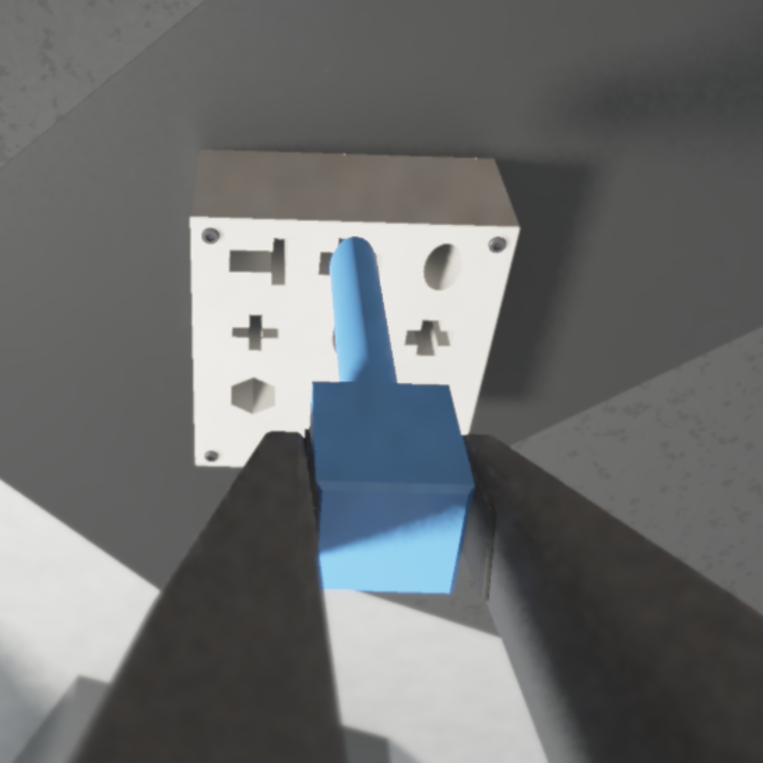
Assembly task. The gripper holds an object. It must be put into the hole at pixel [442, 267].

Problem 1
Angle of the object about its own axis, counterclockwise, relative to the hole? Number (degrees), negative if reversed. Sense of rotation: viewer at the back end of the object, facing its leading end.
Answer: 1
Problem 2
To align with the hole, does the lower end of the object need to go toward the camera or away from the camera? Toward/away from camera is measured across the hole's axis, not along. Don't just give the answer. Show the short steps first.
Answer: Leading end at [352, 266], hole at [442, 267]
Gap along the axis ≈ 42.0 mm
Pushed straight in, it lands at [342, 176]
Its miss has a component of 109.2 px toward the camera
Scale that way ≈ 2.97 px/mm
Offset = 109.2 / 2.97 = 36.8 mm
=> away
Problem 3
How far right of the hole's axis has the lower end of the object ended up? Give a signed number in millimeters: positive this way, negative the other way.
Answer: -22.6
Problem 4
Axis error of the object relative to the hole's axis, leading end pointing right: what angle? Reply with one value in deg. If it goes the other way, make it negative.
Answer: -1
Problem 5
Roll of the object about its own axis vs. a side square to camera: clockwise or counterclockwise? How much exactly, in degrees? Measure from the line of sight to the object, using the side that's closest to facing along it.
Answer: 10 degrees clockwise
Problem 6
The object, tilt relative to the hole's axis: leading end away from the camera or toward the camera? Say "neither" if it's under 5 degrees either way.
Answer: away
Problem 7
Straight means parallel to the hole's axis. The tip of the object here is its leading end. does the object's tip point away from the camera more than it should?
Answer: yes
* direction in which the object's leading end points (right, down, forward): [0.03, -0.55, 0.83]
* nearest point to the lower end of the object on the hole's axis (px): [465, 362]
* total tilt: 6 degrees
